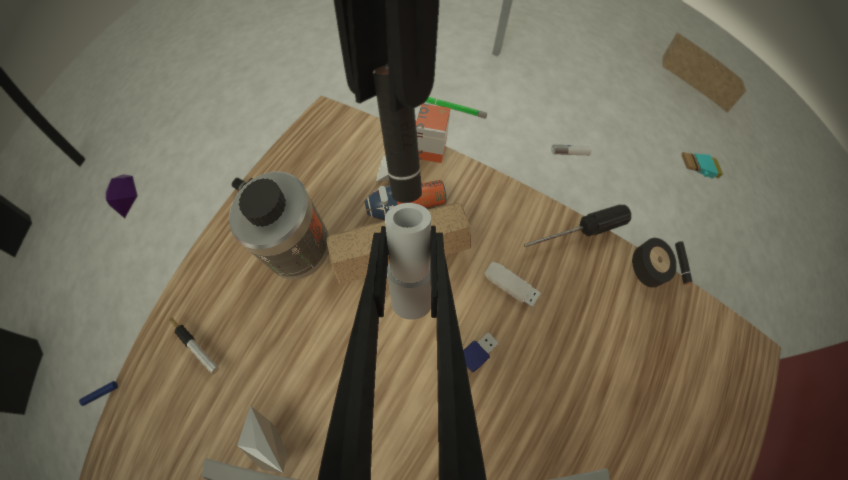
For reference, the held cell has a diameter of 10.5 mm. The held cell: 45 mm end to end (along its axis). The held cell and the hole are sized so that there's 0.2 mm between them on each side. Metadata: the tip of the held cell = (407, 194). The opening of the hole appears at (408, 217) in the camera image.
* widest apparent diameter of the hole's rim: 30 px
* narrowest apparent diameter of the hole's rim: 20 px
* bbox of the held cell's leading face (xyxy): [392, 185, 421, 203]
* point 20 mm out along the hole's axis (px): (406, 171)
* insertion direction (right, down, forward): [0.00, 0.71, 0.71]
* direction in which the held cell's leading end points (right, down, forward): [0.07, 0.71, 0.70]
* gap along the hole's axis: 11 mm
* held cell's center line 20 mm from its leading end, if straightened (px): (405, 143)
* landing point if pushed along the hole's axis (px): (407, 217)
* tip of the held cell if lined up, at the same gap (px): (407, 194)
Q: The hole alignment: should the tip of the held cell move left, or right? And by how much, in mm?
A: 0 mm
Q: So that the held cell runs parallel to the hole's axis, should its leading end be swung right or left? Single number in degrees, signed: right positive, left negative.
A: -4
